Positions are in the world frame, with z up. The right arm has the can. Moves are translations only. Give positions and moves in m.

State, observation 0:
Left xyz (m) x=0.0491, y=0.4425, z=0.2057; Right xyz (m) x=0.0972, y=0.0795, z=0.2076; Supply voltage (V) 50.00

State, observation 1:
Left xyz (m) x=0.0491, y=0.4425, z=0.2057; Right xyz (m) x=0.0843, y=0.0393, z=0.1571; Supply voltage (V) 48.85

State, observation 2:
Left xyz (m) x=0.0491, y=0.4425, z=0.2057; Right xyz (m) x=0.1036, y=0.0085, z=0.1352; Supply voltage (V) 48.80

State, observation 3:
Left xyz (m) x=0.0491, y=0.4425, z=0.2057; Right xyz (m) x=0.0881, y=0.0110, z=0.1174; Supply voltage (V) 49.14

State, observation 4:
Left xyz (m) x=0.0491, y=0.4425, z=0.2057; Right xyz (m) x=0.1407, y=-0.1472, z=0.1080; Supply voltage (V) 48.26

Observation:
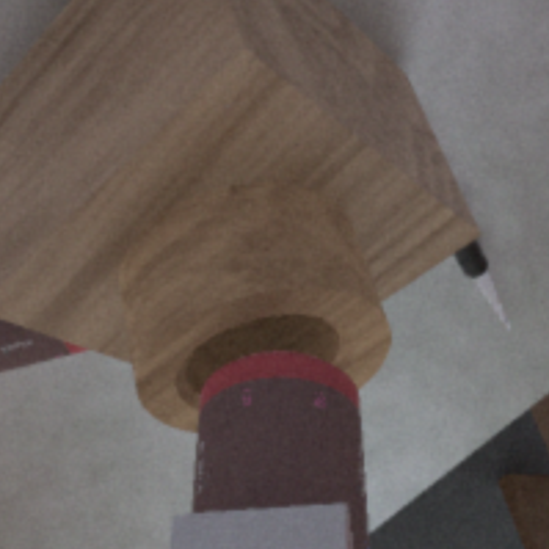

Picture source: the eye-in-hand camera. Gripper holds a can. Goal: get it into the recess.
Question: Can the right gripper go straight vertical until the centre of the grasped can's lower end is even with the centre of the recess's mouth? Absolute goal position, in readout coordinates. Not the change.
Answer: x=0.1407, y=-0.1472, z=0.0975
